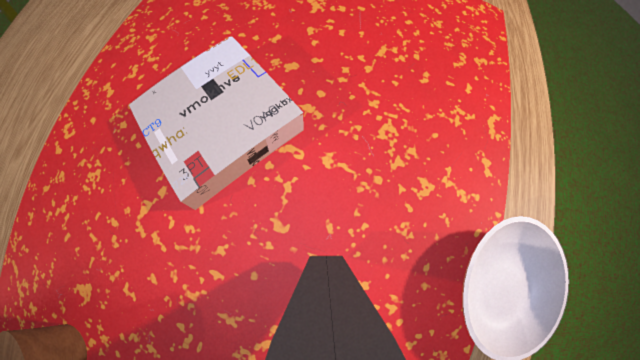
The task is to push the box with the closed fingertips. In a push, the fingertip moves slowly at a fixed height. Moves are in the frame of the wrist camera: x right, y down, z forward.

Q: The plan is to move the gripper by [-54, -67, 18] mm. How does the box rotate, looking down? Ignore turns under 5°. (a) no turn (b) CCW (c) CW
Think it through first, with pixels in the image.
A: The push goes from [325, 262] to [232, 137].
In the image, it goes mostly up.
The center of mass is at [211, 115].
The push's line passes through the center of mass.
Pushing up, through the center of mass, slides it with almost no turn.
Answer: a
